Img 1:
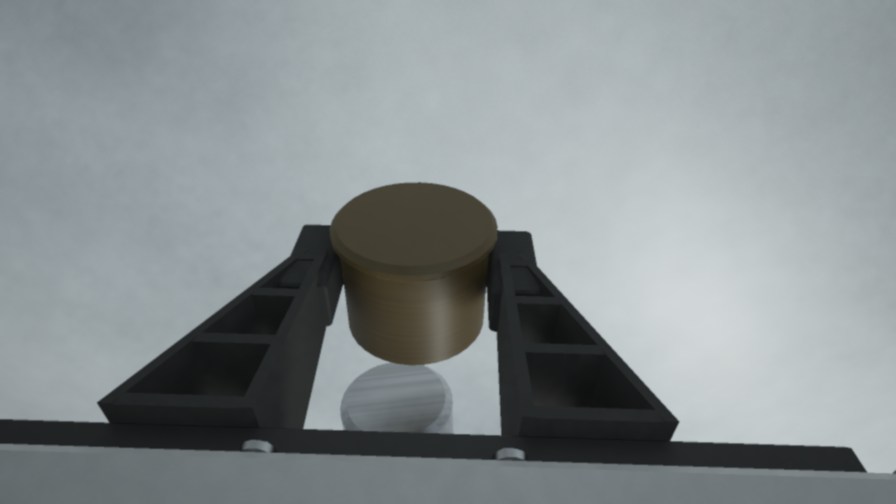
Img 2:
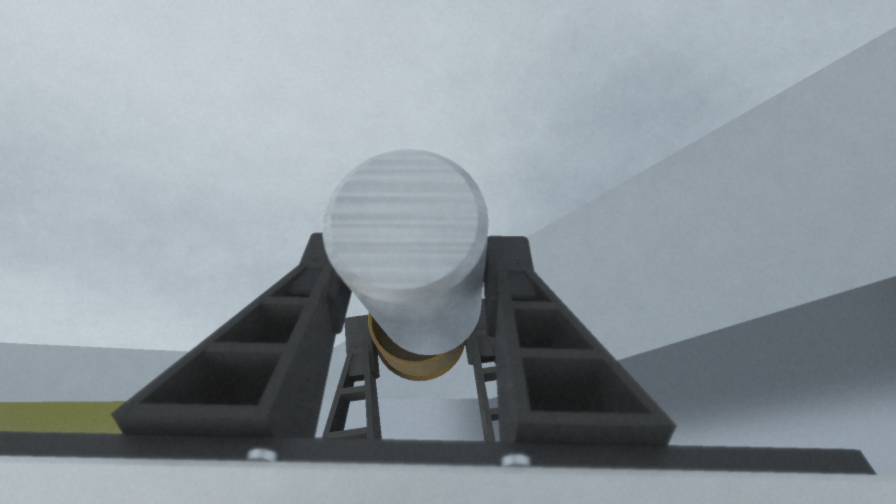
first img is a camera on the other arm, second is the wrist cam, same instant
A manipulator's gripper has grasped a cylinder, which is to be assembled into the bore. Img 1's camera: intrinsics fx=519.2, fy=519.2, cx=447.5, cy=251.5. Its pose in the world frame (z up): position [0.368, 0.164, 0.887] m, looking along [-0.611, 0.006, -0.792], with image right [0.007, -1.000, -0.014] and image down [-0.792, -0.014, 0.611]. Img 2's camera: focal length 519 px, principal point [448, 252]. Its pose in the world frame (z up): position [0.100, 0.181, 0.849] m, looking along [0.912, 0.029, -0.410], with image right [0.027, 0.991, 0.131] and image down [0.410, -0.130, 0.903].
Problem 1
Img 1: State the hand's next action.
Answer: Swing the cylinder's tail end 3 deg further from the camera, pivoting on its tip. Move the cylinder 6.2 mm to the right and 3.5 mm further from the camera. Then slide it straight in.

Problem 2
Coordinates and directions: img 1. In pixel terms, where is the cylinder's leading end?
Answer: [396, 396]

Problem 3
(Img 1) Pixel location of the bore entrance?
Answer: [416, 315]

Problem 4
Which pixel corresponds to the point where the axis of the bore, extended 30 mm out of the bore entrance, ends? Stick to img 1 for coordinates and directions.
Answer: [418, 393]

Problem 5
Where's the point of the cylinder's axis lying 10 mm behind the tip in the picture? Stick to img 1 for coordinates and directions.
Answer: [398, 420]

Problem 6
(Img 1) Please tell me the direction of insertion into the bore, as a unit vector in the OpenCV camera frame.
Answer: [0.02, -0.81, -0.58]

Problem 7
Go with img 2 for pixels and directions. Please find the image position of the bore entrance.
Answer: [415, 316]

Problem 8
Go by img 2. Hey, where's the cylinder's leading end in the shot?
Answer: [429, 304]

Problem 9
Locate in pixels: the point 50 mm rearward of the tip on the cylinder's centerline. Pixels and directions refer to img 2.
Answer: [413, 248]

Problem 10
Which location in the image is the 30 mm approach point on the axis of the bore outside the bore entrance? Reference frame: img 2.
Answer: [408, 290]

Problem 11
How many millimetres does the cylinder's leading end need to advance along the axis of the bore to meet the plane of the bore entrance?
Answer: 26.5 mm

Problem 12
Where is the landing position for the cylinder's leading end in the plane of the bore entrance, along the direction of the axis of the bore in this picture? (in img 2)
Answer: [433, 326]

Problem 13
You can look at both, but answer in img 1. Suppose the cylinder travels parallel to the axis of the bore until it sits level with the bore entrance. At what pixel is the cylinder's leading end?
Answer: [392, 326]

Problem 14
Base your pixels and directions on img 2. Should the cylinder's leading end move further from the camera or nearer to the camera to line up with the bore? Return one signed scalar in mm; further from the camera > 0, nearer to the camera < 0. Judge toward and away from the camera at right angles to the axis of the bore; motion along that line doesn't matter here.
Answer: 4.7

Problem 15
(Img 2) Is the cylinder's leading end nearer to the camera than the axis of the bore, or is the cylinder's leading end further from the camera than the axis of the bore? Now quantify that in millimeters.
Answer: Nearer, 4.7 mm
